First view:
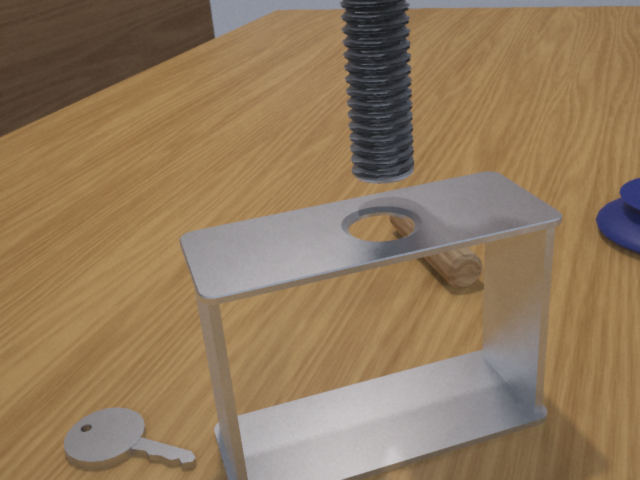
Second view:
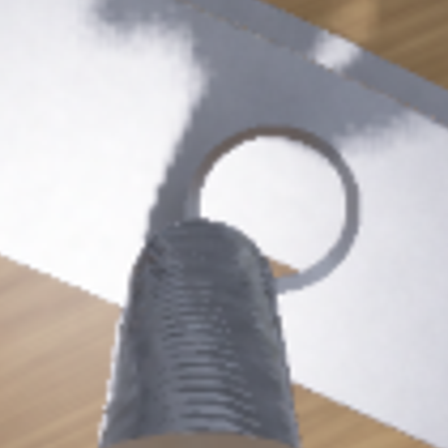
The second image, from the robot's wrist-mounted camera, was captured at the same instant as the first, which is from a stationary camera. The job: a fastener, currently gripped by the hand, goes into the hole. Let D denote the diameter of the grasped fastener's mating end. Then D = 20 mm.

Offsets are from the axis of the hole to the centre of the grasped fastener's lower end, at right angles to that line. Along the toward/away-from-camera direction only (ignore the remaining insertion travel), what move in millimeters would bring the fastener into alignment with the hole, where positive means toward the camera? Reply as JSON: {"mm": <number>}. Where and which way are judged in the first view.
{"mm": 13}
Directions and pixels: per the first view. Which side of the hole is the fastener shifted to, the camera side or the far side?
The far side, 13 mm.
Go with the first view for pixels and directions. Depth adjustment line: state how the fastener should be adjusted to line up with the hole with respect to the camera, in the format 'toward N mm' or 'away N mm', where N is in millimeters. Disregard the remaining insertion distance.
toward 13 mm
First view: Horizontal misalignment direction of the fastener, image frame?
right
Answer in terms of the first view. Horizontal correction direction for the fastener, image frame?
left
